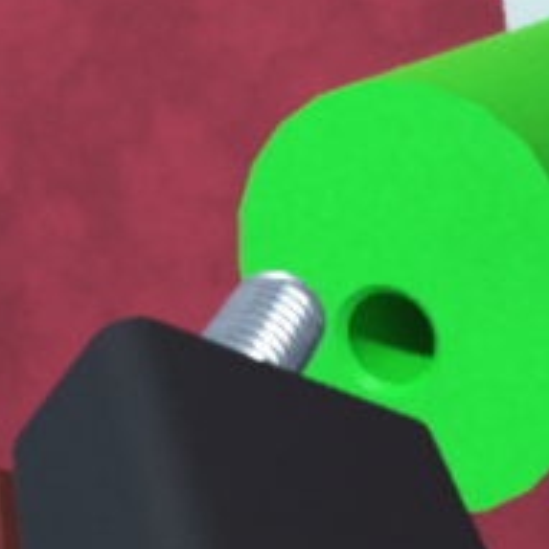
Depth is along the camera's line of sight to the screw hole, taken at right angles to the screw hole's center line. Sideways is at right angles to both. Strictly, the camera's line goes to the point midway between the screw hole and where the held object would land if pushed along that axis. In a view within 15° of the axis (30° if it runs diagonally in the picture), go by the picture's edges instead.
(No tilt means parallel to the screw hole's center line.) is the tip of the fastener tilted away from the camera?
yes
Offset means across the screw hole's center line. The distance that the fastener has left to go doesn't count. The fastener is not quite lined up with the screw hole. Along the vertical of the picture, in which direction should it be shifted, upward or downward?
Downward
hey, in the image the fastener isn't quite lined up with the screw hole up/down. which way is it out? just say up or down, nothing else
up
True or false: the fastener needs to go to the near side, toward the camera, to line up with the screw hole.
False
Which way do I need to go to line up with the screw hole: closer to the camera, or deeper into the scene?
Deeper into the scene.
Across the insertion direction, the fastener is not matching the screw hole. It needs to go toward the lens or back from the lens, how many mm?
Back from the lens, 3.0 mm.
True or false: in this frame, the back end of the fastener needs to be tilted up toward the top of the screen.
True
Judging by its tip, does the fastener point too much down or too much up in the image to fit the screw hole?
up
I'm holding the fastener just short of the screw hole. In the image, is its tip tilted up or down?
Up
